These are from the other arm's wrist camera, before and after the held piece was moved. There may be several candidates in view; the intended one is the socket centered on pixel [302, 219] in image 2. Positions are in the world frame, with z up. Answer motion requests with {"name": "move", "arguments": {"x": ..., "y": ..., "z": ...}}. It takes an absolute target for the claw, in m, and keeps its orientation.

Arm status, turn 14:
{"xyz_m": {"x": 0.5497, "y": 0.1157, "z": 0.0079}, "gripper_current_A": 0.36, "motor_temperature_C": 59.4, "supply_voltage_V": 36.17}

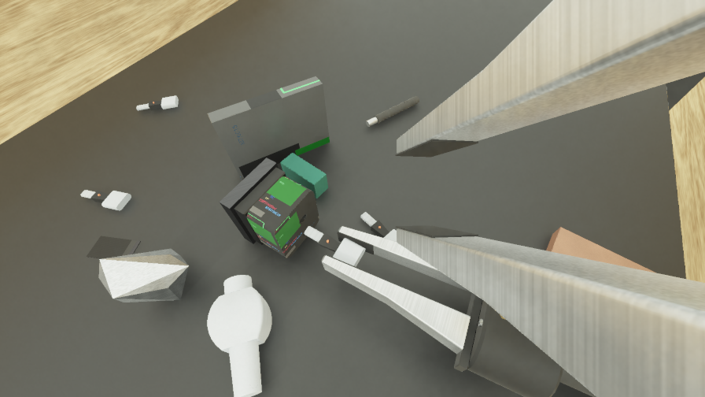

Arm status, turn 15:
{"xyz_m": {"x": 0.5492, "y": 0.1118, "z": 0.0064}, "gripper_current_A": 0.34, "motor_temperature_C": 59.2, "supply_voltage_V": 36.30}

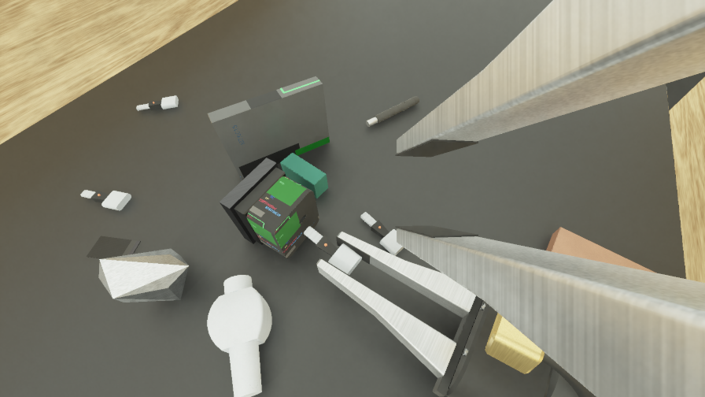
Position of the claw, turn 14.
{"x": 0.5497, "y": 0.1157, "z": 0.0079}
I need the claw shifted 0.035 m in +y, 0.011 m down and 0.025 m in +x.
{"name": "move", "arguments": {"x": 0.5742, "y": 0.1468, "z": -0.0046}}
